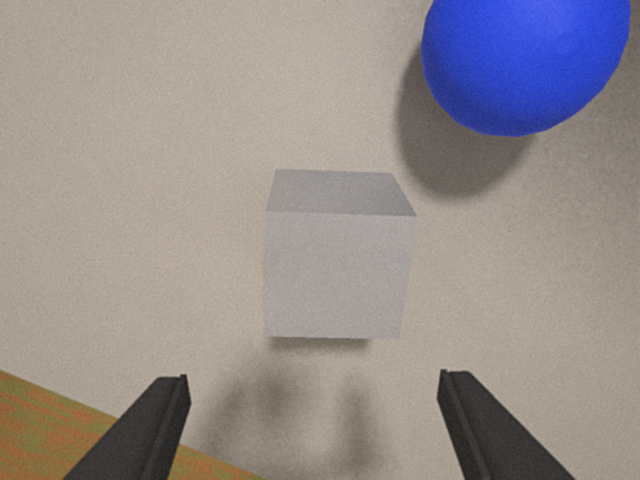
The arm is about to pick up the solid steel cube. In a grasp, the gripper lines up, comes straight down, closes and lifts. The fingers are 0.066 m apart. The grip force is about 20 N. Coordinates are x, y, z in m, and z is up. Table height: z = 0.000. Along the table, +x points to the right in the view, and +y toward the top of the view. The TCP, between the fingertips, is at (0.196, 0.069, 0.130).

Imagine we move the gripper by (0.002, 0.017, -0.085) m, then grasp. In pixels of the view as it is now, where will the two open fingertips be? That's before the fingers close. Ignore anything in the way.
(239, 211) and (394, 209)

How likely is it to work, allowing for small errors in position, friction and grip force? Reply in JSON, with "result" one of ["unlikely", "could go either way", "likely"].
{"result": "unlikely"}
